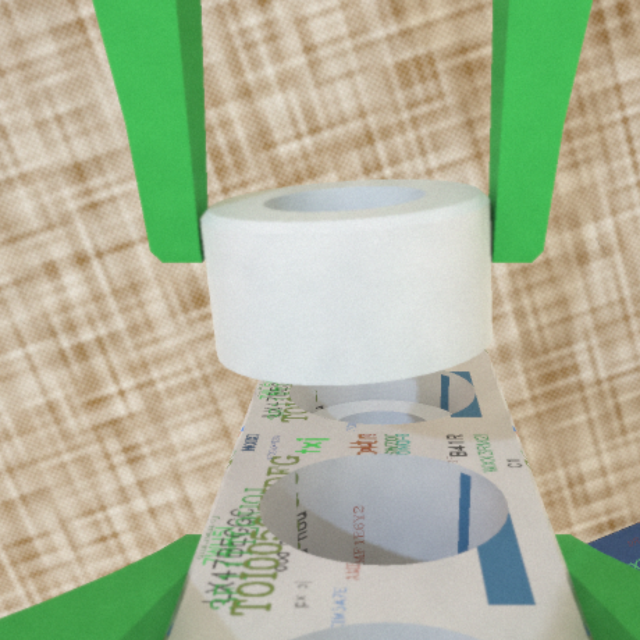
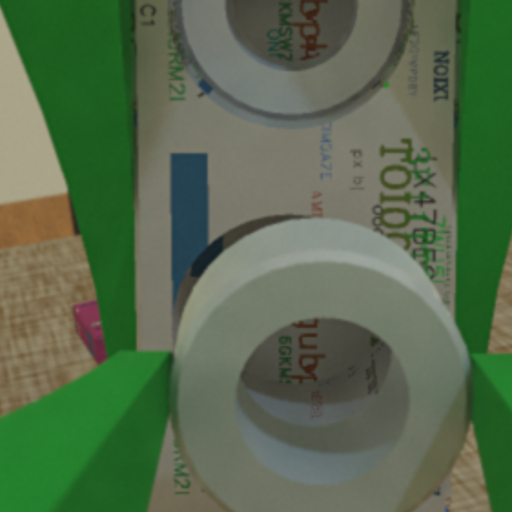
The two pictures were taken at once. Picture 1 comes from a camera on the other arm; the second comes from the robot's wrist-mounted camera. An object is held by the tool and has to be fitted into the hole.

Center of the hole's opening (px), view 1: (383, 502)
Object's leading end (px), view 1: (354, 339)
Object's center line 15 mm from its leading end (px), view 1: (345, 210)
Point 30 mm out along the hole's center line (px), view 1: (384, 275)
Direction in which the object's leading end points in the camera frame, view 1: [0.06, 0.94, 0.34]
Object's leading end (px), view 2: (314, 351)
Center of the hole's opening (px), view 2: (289, 330)
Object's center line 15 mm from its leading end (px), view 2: (321, 397)
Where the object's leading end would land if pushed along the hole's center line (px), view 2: (315, 296)
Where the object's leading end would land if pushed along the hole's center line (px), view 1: (356, 519)

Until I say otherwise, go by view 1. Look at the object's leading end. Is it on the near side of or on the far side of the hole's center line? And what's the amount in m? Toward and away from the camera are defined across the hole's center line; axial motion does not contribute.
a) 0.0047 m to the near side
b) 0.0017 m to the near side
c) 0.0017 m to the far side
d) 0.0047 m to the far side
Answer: a

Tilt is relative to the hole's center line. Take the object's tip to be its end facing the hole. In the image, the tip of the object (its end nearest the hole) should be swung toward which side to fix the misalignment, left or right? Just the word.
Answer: left

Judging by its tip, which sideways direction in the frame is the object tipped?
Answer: Right
